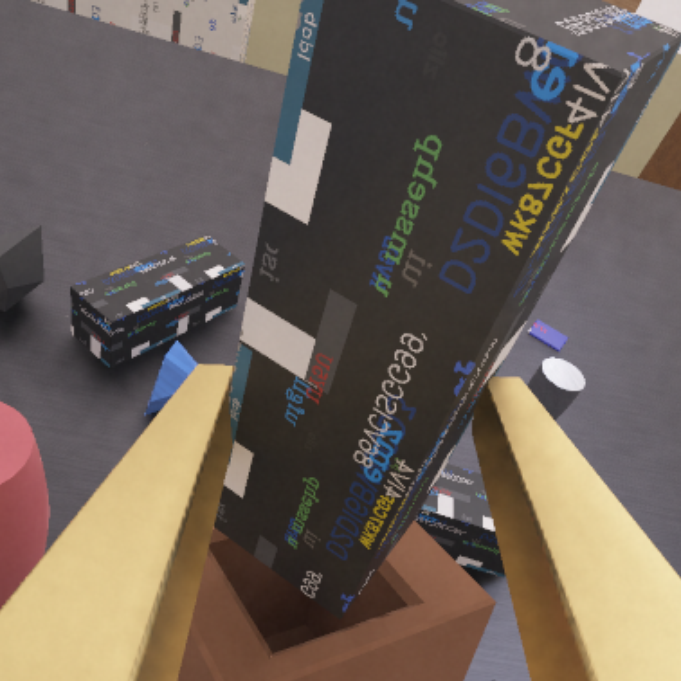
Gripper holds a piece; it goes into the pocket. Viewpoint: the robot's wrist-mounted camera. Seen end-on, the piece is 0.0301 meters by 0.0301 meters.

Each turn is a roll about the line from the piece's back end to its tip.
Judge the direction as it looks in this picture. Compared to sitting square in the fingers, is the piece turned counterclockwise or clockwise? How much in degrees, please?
31 deg clockwise

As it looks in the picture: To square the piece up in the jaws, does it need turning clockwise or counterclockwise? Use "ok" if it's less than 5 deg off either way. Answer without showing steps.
Counterclockwise

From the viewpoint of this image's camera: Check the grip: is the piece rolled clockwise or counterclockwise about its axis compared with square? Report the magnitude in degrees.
31 deg clockwise

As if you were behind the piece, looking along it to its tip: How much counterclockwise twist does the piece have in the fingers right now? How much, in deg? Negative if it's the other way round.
-31
